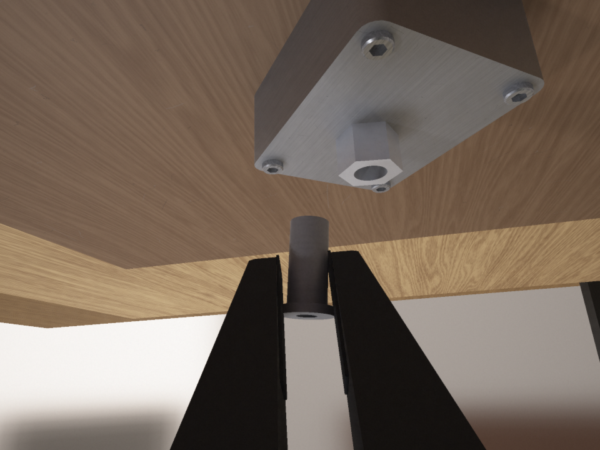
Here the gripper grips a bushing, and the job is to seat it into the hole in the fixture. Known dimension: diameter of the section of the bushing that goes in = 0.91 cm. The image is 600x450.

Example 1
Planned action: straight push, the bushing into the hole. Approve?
No. Swing the bushing's rear end 4 deg to the right, pivoting on its tip. Shift the bushing 16.4 mm to the right and 15.0 mm away from the viewer. Then push it straight in.
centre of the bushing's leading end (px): (309, 222)
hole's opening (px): (370, 173)
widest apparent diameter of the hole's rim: 34 px
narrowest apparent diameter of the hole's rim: 15 px
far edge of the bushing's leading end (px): (311, 228)
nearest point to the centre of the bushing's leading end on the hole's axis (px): (377, 236)
